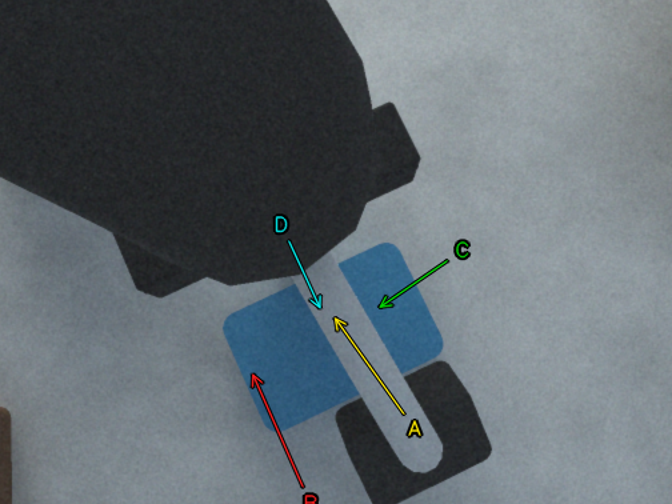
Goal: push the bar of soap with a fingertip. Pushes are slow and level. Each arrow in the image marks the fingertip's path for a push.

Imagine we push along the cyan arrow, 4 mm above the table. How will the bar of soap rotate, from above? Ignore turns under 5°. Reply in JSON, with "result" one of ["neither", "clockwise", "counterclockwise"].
{"result": "neither"}
